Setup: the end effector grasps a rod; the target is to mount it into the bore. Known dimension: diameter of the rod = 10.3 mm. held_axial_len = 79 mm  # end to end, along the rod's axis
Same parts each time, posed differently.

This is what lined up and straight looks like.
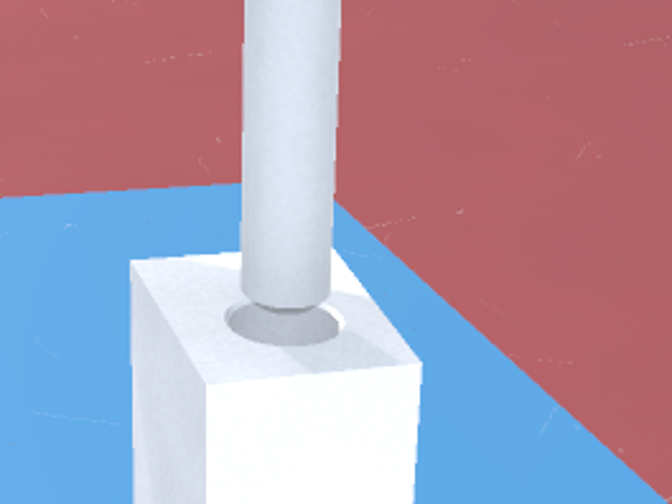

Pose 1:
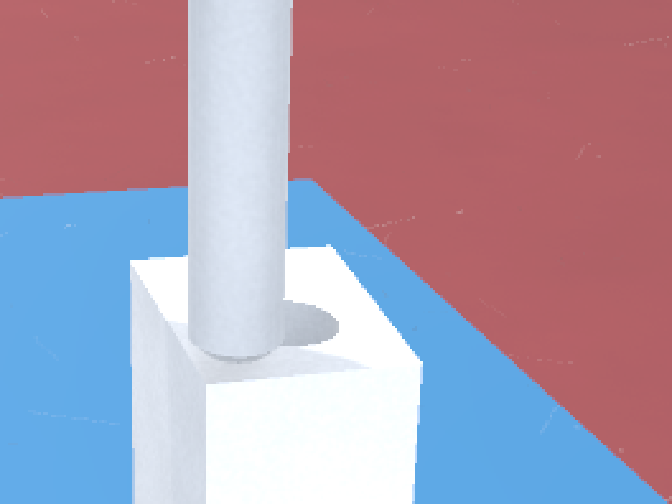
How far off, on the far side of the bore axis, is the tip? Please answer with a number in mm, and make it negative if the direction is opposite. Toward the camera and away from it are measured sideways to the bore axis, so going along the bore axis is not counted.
-14
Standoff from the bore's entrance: 3 mm

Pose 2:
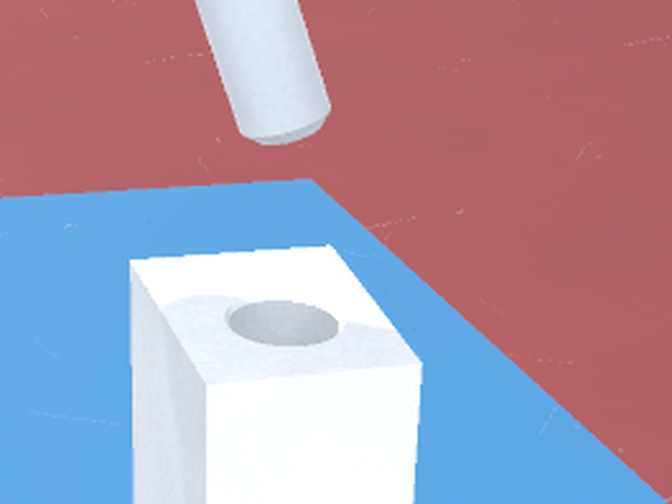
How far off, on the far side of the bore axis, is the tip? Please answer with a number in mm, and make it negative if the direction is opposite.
-4
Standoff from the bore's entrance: 25 mm

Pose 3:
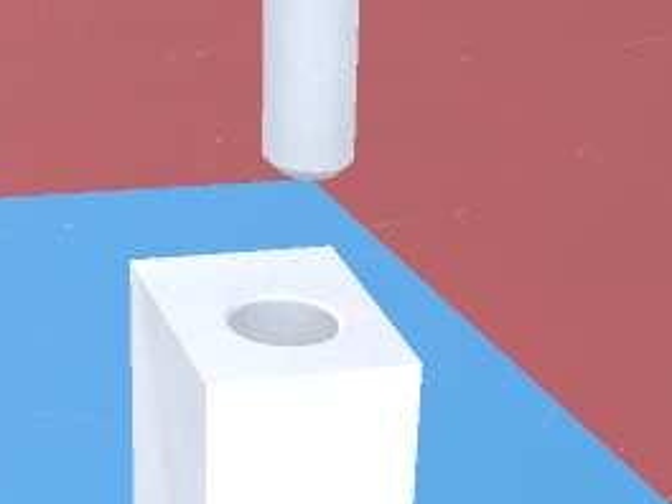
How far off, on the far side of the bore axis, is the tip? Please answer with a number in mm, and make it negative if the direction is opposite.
4
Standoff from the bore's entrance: 18 mm

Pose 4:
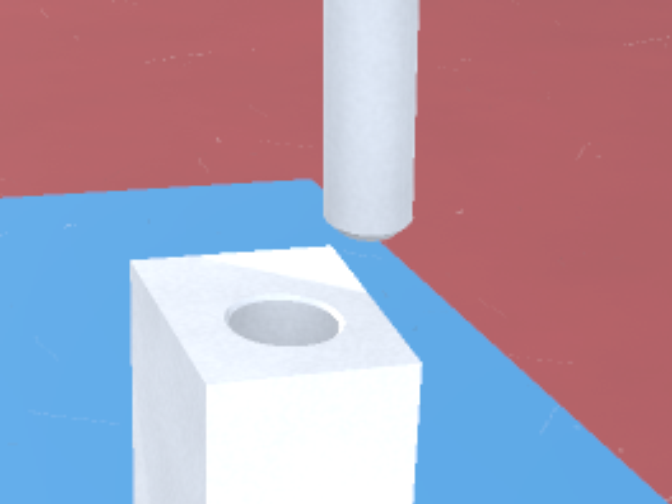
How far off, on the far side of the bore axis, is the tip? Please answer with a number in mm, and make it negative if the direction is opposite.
3
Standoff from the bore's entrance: 11 mm

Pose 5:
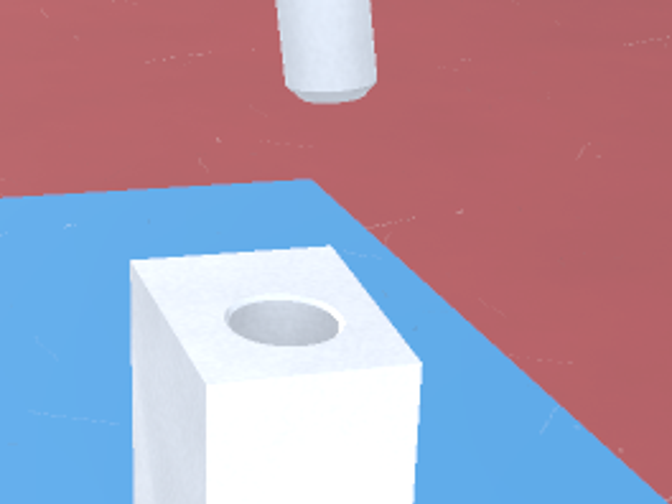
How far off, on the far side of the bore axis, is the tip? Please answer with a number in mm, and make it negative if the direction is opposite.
5
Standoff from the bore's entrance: 26 mm

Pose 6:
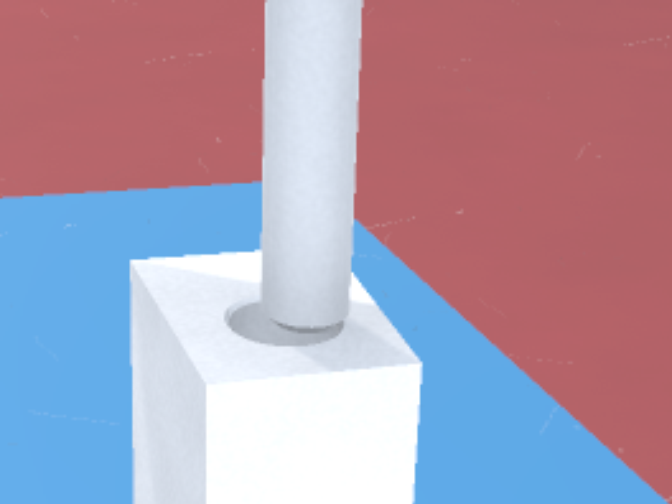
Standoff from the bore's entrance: 0 mm

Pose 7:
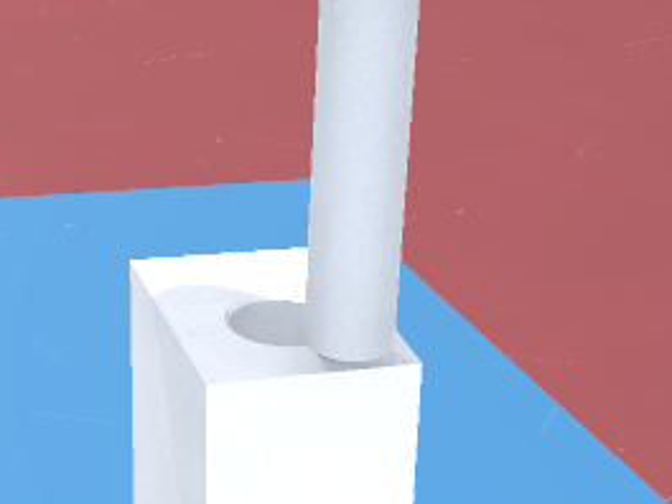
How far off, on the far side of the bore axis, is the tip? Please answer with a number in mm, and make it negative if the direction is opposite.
-8
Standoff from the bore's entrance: 0 mm
